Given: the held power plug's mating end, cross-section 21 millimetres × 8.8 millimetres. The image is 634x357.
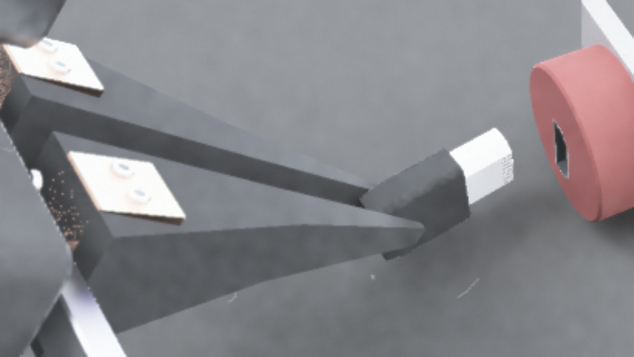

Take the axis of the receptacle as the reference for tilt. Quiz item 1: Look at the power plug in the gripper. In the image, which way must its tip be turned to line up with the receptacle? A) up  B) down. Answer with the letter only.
B
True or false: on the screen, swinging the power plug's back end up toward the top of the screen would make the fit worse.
False
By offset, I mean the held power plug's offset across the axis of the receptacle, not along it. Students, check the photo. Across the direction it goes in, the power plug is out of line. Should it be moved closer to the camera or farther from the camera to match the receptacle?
Closer
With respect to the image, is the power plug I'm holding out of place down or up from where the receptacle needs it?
up
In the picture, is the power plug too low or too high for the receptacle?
It's too high in the picture.
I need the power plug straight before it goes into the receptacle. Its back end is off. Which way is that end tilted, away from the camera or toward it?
Toward the camera.
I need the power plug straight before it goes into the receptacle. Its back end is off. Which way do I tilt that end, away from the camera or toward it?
Away from the camera.
